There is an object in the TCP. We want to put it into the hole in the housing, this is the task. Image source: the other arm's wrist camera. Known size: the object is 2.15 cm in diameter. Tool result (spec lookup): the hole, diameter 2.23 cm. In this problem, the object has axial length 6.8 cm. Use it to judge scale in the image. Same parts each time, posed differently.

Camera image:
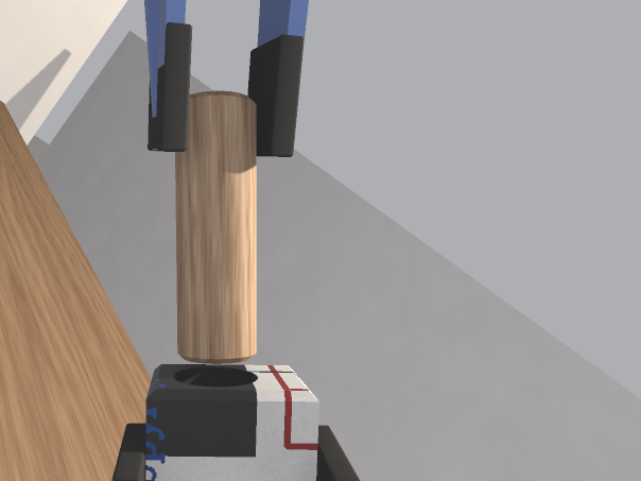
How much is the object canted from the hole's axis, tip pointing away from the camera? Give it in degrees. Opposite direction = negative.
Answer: -1

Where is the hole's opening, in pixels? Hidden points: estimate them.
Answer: (214, 376)

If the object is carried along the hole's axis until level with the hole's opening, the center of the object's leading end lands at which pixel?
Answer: (216, 369)

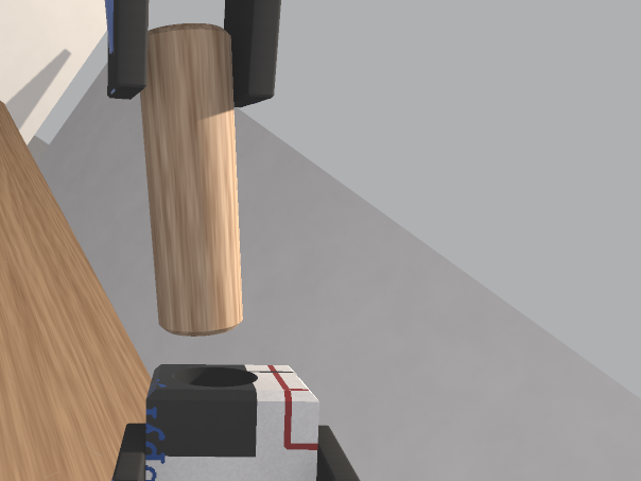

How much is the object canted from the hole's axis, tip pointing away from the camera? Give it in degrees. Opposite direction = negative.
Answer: 8

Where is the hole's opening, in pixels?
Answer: (214, 376)

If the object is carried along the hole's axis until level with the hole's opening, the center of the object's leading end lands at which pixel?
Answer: (200, 376)

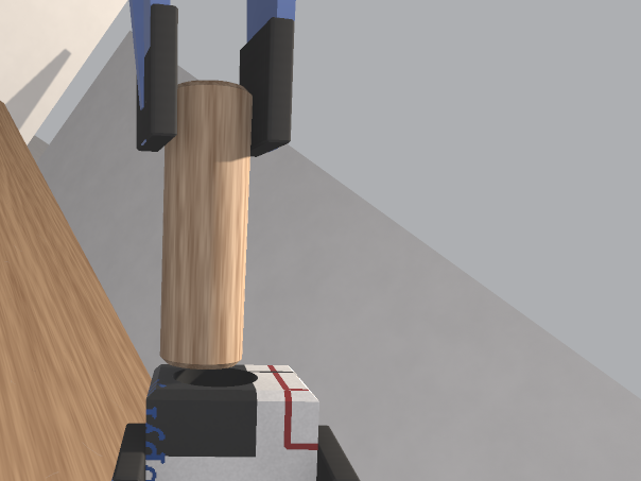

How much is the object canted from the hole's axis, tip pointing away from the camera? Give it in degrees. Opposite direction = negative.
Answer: 0

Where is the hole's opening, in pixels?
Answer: (214, 376)

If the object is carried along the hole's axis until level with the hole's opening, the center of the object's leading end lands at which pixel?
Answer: (200, 374)

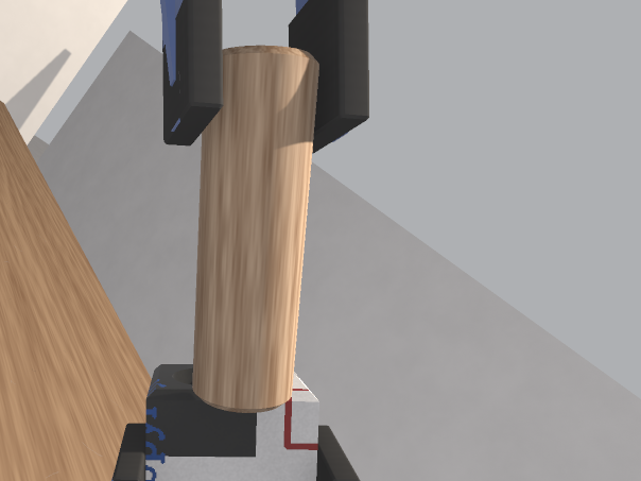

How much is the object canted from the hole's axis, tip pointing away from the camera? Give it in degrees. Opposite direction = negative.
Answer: 7

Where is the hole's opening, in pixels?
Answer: (214, 376)

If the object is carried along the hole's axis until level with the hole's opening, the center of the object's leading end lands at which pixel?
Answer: (241, 401)

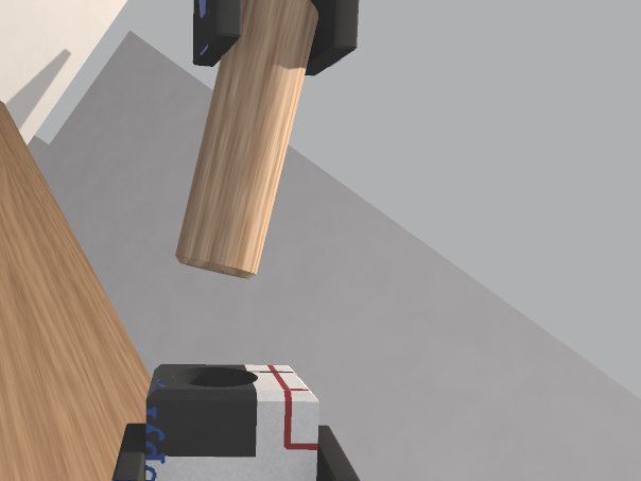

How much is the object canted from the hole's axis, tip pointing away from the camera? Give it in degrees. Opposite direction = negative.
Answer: -4

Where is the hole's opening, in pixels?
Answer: (214, 376)

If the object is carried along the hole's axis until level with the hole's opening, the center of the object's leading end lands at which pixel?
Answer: (212, 374)

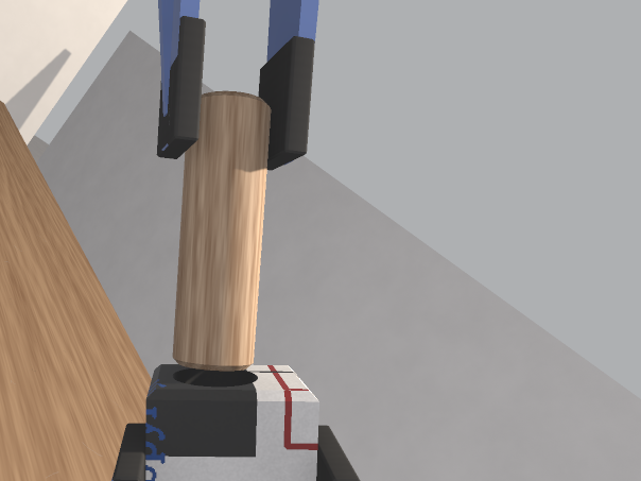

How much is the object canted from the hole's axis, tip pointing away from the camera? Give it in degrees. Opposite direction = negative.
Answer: -4

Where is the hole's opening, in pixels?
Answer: (214, 376)

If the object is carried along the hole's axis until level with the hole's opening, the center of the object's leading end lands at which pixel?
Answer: (212, 373)

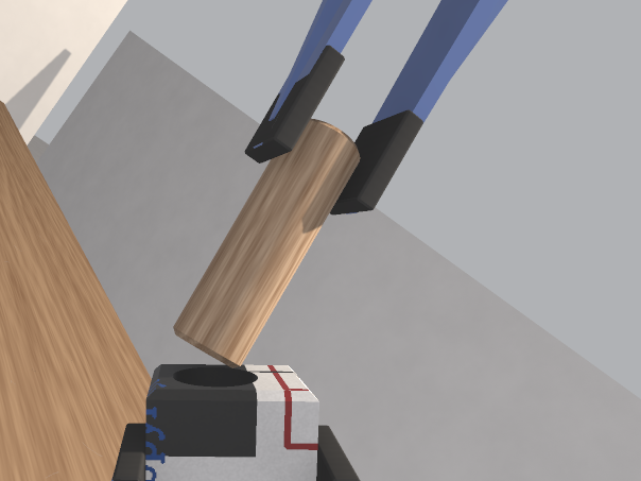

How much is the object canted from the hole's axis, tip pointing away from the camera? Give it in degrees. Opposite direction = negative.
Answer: -10

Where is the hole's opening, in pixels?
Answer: (214, 376)

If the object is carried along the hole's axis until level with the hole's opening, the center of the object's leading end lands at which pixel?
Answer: (203, 368)

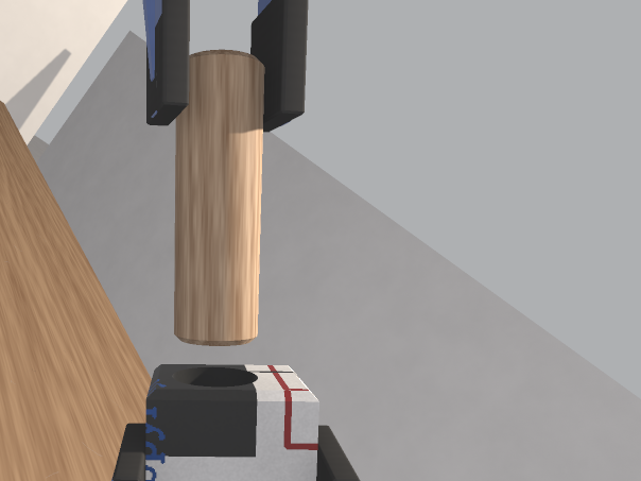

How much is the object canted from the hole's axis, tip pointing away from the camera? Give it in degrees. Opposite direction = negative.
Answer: 0

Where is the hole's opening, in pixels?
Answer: (214, 376)

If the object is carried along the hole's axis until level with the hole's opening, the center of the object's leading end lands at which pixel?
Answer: (214, 376)
